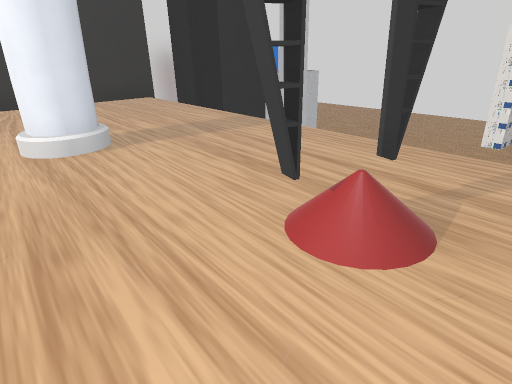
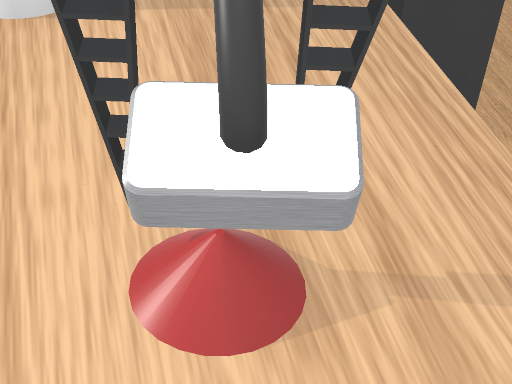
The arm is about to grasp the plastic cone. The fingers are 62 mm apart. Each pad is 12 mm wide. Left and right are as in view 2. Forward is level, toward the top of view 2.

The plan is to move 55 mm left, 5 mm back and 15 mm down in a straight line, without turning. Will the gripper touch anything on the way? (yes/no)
yes
